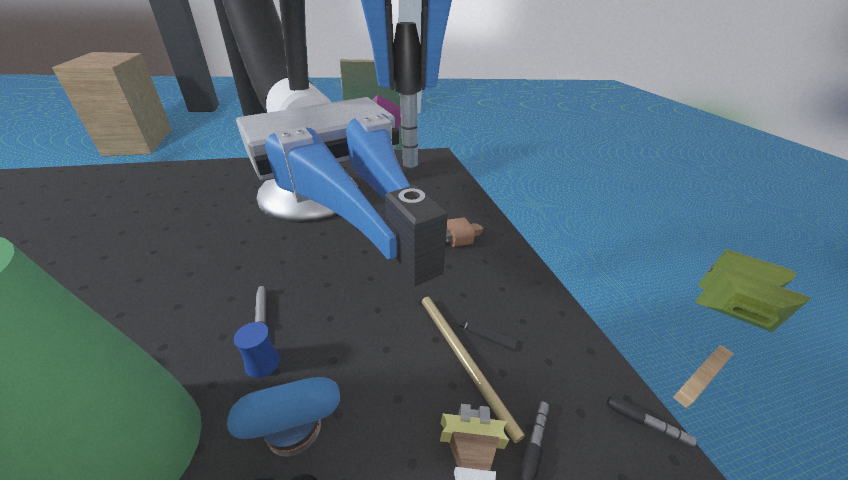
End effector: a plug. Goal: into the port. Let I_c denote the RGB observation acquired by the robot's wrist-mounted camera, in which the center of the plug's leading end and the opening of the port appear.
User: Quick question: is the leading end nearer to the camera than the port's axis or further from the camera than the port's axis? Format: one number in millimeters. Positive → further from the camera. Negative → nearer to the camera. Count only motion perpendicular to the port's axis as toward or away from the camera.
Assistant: 5.8
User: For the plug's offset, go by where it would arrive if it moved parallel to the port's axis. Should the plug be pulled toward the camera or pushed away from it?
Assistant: pulled
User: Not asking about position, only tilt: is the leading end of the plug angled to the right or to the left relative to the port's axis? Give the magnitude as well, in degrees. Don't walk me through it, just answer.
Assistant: right, 1 degree
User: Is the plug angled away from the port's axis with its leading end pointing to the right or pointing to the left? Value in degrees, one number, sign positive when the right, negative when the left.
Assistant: 1
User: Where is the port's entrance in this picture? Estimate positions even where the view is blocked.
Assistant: (411, 195)
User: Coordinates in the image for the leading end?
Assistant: (410, 165)
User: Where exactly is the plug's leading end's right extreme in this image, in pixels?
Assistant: (415, 165)
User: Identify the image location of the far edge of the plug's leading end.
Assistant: (410, 163)
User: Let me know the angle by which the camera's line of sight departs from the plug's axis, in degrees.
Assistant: 63 degrees
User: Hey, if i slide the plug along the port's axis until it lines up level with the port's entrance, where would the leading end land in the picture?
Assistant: (410, 188)
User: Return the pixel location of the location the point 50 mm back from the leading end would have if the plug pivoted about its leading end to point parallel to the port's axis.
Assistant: (409, 24)
